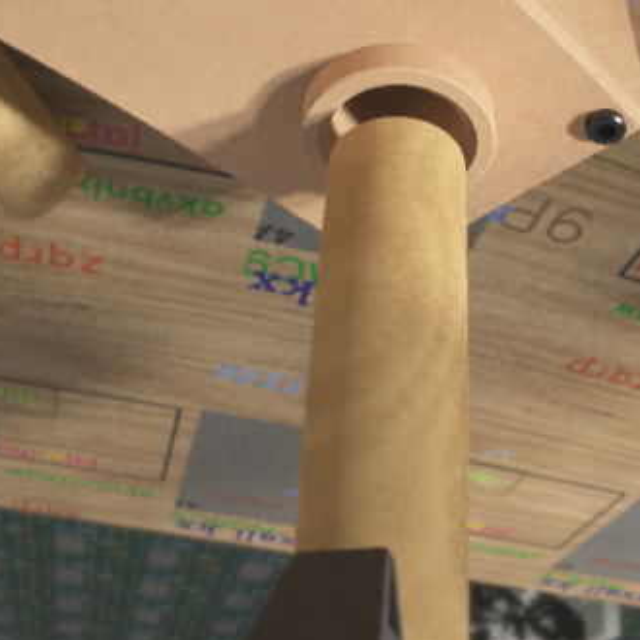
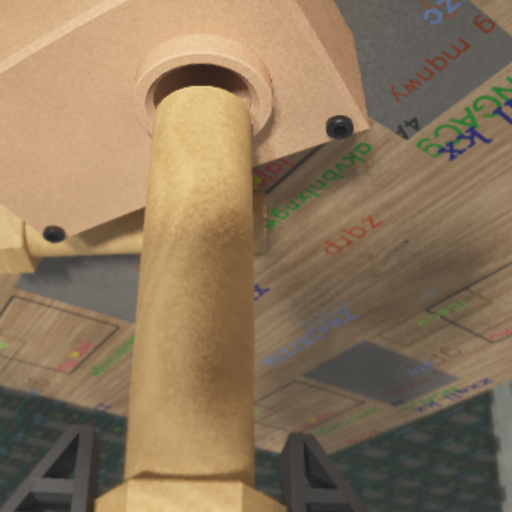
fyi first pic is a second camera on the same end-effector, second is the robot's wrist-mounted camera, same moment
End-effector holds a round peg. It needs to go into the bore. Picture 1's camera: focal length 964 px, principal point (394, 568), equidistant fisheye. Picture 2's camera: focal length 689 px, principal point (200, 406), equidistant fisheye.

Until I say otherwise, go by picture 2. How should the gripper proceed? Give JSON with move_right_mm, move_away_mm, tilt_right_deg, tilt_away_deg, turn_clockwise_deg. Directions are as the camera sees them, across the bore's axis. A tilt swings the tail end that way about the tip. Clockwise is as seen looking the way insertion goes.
{"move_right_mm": -0.2, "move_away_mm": 0.1, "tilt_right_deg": 0, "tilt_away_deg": 0, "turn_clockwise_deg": 0}
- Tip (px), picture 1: (396, 166)
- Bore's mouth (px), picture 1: (397, 144)
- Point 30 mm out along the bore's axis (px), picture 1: (390, 301)
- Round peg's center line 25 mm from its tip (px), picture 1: (391, 300)
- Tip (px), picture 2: (202, 121)
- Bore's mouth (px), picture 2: (202, 105)
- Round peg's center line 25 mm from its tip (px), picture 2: (198, 217)
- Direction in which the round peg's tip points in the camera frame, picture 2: [0.03, -0.92, 0.38]
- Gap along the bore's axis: 4.7 mm
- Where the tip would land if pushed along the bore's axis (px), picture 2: (203, 105)
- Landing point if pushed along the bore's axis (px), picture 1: (397, 144)
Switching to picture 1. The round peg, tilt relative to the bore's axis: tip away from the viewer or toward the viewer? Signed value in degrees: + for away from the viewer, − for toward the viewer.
0
